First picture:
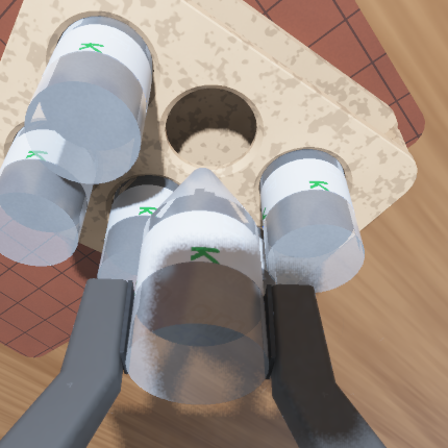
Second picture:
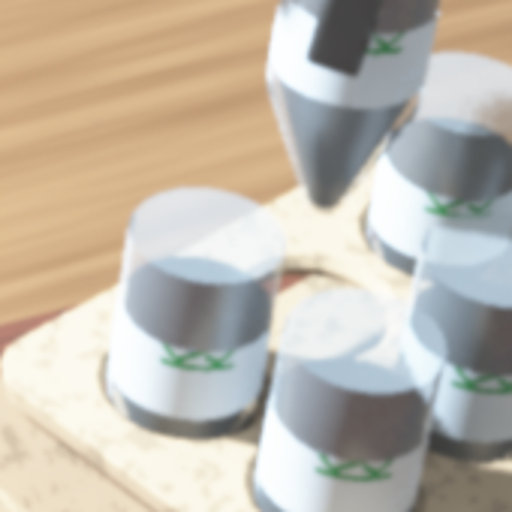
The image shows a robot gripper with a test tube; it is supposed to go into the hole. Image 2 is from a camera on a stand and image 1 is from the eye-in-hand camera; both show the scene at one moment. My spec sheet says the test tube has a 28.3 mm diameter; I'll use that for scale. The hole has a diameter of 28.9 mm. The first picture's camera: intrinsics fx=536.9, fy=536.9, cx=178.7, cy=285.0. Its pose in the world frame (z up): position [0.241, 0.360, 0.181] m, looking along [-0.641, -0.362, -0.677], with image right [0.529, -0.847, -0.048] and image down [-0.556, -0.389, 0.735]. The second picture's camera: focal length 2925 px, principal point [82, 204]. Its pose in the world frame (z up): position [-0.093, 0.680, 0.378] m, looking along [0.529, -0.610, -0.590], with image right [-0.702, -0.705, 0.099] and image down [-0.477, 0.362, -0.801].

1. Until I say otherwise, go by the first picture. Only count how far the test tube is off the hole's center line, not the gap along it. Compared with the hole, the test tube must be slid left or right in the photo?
Right

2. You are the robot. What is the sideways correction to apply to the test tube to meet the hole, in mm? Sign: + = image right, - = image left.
+2 mm

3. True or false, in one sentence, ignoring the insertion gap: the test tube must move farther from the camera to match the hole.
True, it must move farther from the camera.

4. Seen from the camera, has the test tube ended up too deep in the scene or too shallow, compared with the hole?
Too shallow

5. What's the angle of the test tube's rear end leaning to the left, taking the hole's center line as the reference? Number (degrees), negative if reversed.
0

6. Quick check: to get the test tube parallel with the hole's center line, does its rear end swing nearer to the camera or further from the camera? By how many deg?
0°

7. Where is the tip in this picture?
[202, 178]

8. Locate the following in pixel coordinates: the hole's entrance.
[210, 134]

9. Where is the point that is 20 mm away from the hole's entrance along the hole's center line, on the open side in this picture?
[210, 172]

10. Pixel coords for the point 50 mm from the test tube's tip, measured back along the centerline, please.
[198, 318]

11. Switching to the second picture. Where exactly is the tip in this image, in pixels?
[323, 202]

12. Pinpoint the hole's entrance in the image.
[316, 305]

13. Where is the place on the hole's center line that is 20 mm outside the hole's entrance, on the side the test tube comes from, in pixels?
[332, 223]

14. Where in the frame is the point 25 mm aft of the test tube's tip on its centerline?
[343, 92]

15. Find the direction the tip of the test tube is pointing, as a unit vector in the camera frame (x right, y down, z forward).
[-0.10, 0.80, 0.59]

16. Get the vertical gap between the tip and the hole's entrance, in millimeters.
26 mm

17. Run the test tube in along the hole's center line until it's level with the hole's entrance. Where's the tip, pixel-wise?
[303, 309]

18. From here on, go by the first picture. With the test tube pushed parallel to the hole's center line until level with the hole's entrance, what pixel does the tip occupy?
[204, 128]
